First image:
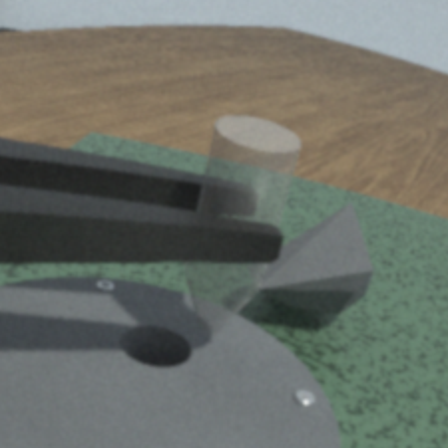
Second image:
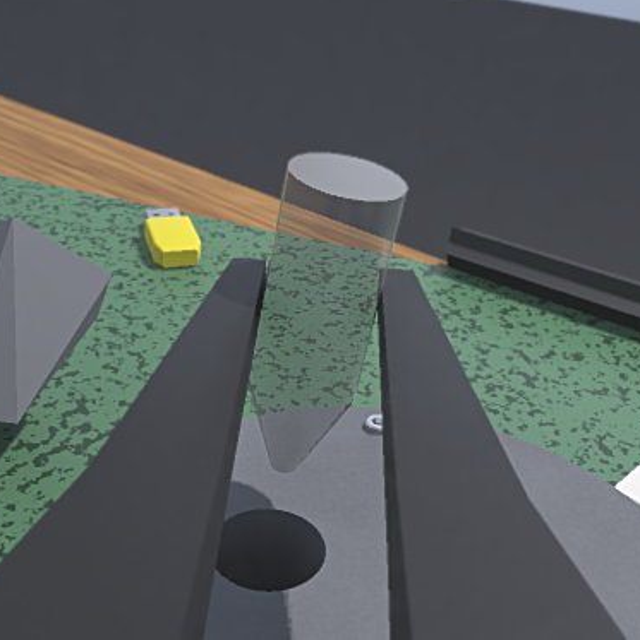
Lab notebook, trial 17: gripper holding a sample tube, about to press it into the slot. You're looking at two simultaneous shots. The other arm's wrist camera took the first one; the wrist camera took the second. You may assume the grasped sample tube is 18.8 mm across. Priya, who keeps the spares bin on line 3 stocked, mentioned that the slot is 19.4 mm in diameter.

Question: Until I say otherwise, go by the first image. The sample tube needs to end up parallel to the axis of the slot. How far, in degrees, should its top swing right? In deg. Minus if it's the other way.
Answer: -1
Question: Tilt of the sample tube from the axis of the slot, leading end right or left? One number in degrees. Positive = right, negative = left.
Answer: -1
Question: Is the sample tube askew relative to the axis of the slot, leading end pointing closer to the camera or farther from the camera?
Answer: Farther
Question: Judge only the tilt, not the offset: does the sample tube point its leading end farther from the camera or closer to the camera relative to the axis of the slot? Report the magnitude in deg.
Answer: Farther, 8°
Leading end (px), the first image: (208, 329)
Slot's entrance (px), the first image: (156, 345)
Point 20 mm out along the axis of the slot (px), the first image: (168, 279)
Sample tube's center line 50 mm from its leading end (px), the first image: (253, 153)
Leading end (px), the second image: (283, 464)
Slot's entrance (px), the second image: (267, 547)
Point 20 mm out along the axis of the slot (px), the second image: (273, 446)
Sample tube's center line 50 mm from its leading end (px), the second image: (341, 204)
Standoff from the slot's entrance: 7 mm
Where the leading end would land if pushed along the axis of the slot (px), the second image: (281, 499)
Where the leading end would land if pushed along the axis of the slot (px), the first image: (202, 352)
